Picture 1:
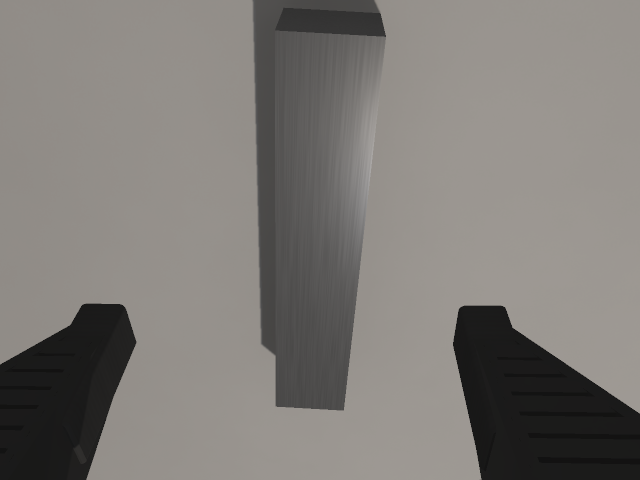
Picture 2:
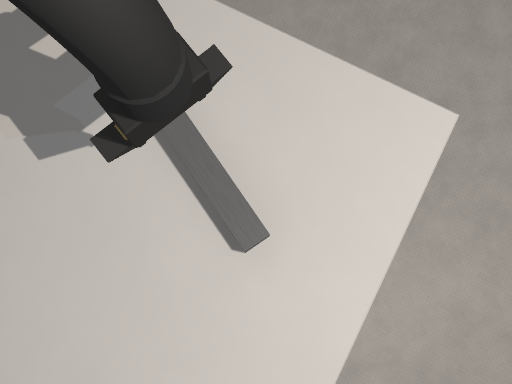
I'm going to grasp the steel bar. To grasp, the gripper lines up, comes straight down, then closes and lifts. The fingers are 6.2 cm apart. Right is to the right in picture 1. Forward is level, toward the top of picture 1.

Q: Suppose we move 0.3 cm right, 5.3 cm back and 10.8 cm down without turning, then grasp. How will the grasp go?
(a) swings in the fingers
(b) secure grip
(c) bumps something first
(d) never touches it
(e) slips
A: b

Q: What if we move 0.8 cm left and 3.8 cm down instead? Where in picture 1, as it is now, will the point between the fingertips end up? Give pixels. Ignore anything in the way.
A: (273, 215)

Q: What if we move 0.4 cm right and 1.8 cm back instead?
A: (313, 388)

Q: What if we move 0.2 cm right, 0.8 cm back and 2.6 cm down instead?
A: (308, 271)

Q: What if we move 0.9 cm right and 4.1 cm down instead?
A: (341, 210)

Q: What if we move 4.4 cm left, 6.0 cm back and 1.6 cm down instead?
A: (147, 434)

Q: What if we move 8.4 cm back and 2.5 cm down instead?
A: (305, 462)
